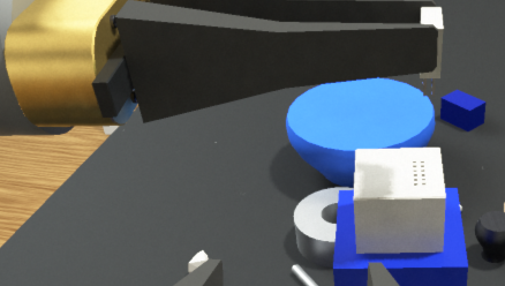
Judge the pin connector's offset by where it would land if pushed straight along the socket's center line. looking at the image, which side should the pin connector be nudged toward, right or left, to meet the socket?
left
